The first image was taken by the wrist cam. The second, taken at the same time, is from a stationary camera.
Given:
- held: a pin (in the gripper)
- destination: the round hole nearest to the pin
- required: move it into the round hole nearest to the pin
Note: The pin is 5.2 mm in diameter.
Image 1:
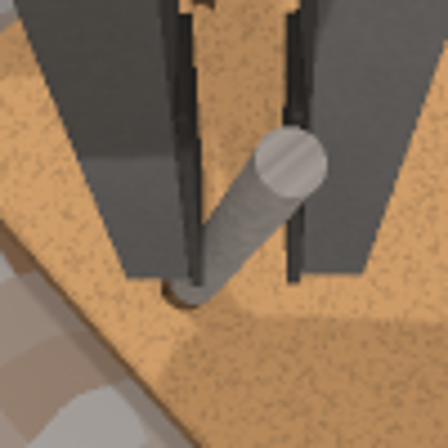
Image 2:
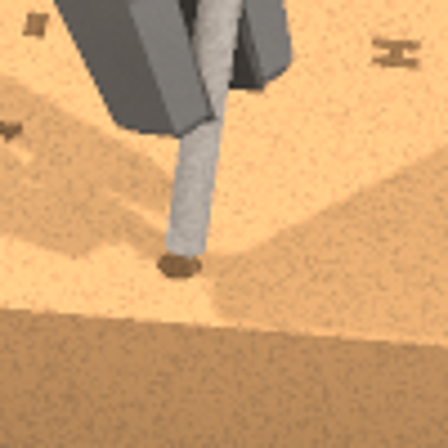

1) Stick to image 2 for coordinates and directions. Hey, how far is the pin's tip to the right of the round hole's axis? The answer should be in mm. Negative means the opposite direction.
0.7

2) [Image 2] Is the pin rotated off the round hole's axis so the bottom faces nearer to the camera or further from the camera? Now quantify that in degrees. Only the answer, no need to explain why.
5.3° nearer

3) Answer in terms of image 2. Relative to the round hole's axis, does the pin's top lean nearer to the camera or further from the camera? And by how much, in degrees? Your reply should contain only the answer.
5.3° further

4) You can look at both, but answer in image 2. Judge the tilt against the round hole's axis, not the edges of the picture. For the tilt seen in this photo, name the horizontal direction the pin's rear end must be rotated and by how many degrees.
Left, 5.3°

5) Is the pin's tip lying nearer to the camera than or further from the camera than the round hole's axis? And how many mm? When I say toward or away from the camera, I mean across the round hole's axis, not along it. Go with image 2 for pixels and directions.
0.7 mm further

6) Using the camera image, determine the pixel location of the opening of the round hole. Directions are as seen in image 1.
[185, 286]

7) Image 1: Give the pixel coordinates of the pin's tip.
[195, 281]

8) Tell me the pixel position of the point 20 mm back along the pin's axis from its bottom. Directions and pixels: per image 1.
[229, 238]

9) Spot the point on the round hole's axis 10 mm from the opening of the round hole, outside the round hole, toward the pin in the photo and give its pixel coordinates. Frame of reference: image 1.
[187, 267]

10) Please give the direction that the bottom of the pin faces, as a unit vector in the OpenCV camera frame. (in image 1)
[-0.22, 0.12, 0.97]

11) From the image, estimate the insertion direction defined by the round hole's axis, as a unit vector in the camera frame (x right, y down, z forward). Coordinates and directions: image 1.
[-0.09, 0.12, 0.99]

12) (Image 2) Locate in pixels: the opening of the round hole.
[179, 265]

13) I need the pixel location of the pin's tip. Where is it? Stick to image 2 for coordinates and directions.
[185, 245]

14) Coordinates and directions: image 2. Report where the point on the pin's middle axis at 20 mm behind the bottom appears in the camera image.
[205, 106]

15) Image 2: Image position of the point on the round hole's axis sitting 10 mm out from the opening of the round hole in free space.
[181, 200]

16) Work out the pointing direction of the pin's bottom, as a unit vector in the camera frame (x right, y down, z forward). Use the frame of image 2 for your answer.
[-0.12, 0.94, 0.31]

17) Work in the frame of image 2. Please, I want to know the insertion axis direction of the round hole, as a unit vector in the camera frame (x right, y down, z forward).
[-0.03, 0.92, 0.39]

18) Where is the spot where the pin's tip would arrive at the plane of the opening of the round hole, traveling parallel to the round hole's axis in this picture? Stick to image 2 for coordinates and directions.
[184, 262]

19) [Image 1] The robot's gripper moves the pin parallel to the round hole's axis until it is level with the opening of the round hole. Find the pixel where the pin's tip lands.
[194, 285]
